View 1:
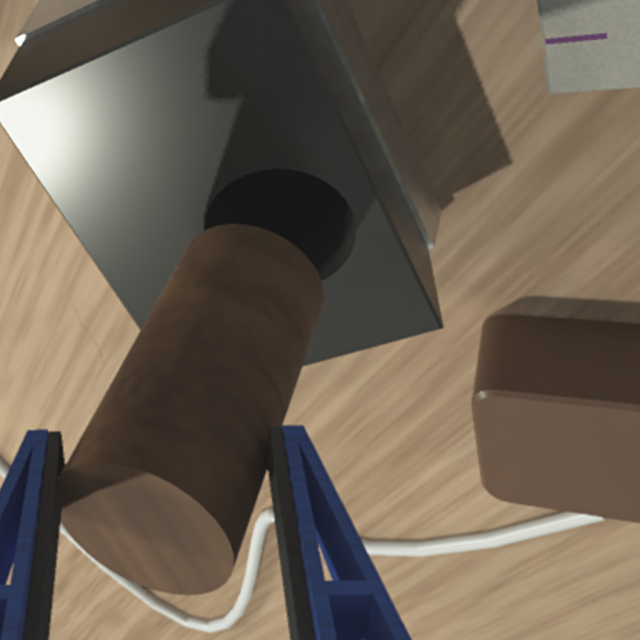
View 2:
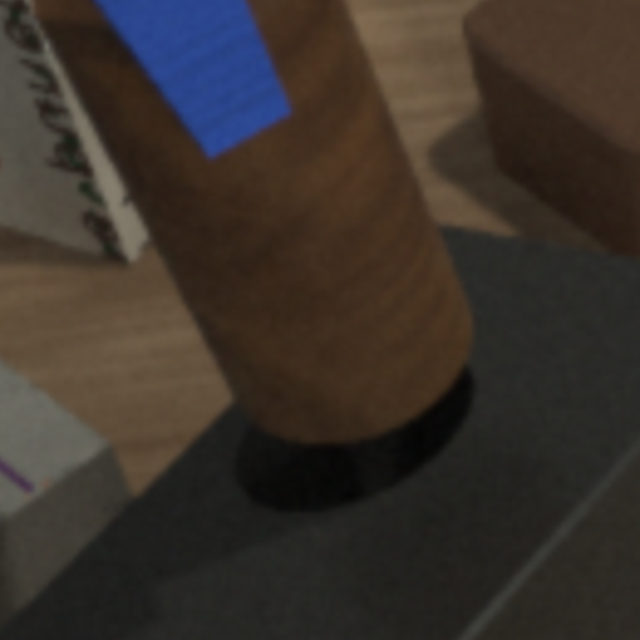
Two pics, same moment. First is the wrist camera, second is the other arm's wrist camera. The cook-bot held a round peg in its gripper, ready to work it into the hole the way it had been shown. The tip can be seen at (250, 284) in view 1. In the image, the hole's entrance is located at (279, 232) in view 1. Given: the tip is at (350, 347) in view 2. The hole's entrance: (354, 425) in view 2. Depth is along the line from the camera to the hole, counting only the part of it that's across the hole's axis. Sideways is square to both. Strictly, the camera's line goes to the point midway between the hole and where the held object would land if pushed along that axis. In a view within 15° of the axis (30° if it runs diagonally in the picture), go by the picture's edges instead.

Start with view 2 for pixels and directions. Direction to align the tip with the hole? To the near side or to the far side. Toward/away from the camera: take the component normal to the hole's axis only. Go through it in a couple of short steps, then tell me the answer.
View 2: tip at (350, 347), hole at (354, 425)
View 1: tip at (250, 284), hole at (279, 232)
Let g be the gap along the axis, d the offset away from view 2's camera, and s the offset to the right in view 2
s ≈ 3.6 mm
In view 2 it looks 7.2 mm out along the axis: 0.84 g + 0.54 d = 7.2
In view 1 it looks -4.6 mm across the axis (right is positive): 0.99 d - 0.11 s = -4.6
Solving: g = 11.3 mm, d = -4.2 mm
Final answer: Far side
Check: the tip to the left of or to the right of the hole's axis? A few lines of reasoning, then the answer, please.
Tip at (350, 347), hole at (354, 425)
Gap along the axis ≈ 11.2 mm
Pushed straight in, it lands at (395, 428)
Its miss has a component of 34.3 px right
Scale that way ≈ 9.58 px/mm
Offset = 34.3 / 9.58 = 3.6 mm
Final answer: Right
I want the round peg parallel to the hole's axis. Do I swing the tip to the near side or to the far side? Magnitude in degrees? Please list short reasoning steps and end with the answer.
Tip at (350, 347)
20 mm back along its center line: (287, 211)
If it were straight, that would be at (264, 190)
The difference has a component of 23.7 px to the near side
At about 5.01 px/mm, that's 23.7 / 5.01 = 4.7 mm
Its back end leans asin(4.7 / 20) = 14° that way, so its tip points to the far side
Final answer: 14° to the near side
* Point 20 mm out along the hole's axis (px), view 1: (277, 305)
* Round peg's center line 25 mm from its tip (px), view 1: (204, 387)
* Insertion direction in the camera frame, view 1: [0.15, -0.53, 0.83]
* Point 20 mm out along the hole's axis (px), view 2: (271, 277)
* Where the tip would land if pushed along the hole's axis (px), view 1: (253, 244)
